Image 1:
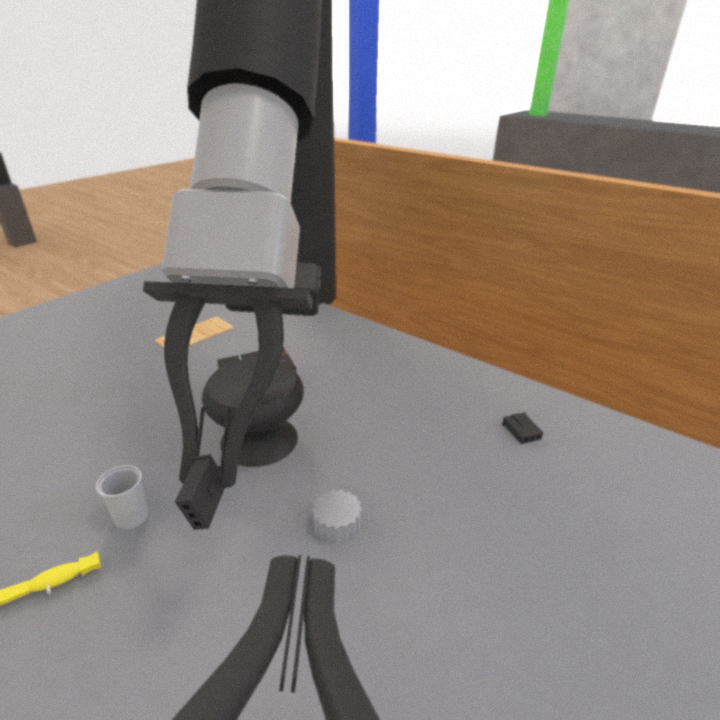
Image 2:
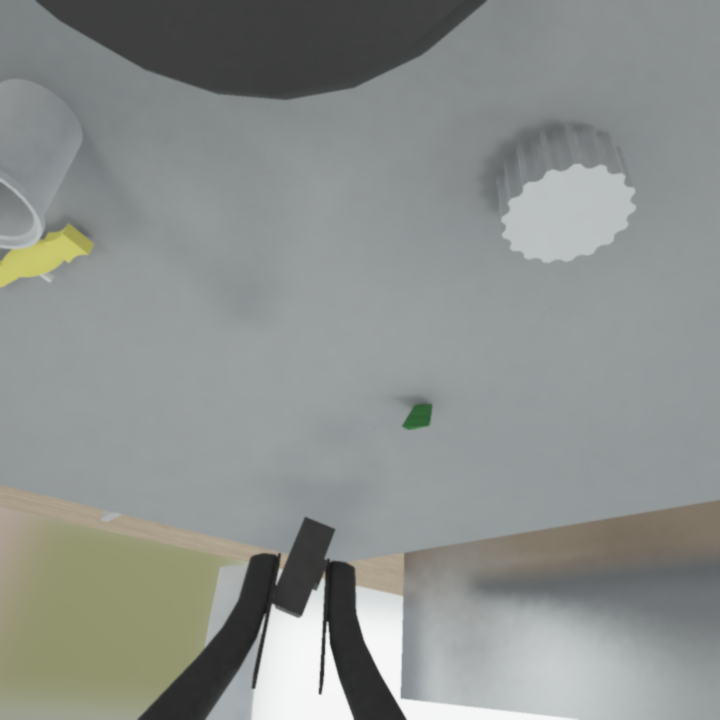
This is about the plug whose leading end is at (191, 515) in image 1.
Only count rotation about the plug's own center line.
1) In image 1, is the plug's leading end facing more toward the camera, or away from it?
toward

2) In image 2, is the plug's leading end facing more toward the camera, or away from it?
away

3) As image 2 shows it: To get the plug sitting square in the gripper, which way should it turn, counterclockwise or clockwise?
counterclockwise

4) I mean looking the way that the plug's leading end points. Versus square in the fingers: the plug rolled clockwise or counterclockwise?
clockwise

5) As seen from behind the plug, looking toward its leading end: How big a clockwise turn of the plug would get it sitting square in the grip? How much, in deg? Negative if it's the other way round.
-15.3
